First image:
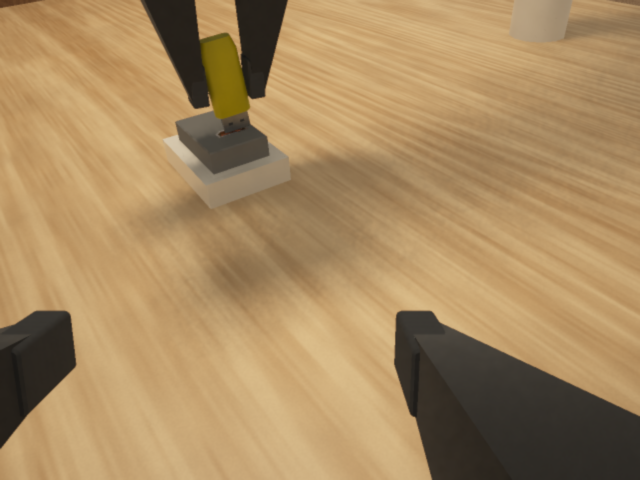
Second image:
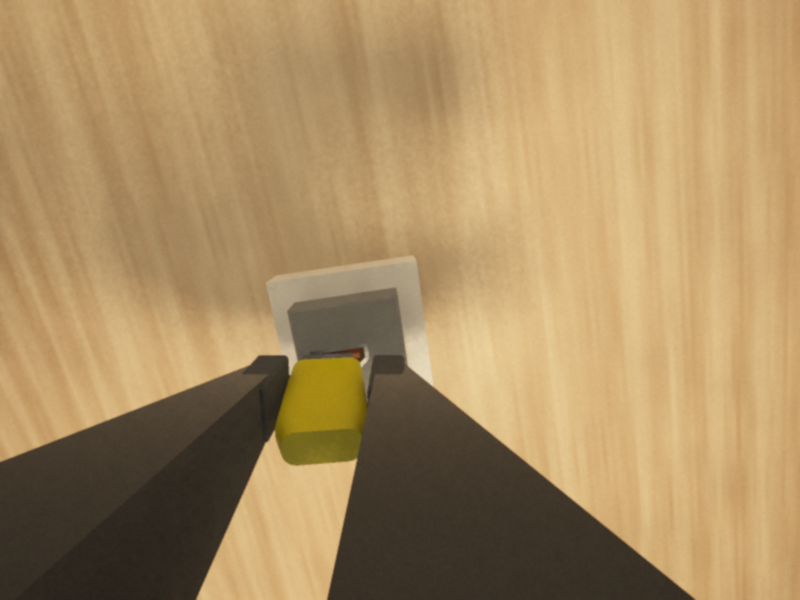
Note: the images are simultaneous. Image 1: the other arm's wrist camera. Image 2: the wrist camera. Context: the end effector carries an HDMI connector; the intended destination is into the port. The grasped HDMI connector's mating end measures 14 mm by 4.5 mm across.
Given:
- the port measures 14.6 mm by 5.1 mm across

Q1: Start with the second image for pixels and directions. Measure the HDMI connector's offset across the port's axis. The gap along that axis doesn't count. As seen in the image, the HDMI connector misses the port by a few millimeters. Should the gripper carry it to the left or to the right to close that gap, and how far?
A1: To the right, 3.2 mm
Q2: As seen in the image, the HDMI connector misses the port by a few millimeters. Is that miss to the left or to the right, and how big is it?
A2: To the left, 3.2 mm
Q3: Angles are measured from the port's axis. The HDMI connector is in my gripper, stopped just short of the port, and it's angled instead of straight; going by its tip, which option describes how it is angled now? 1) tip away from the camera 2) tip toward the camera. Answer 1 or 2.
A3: 1
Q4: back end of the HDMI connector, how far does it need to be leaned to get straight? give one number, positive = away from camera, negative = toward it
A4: +3°
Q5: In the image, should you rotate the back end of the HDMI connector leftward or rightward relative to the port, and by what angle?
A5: Leftward, 5°
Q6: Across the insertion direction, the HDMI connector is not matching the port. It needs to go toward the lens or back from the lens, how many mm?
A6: Toward the lens, 1.3 mm.
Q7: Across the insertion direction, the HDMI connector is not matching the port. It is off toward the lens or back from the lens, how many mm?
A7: Back from the lens, 1.3 mm.
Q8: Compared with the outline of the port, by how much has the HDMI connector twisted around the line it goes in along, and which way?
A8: Clockwise, 8°.
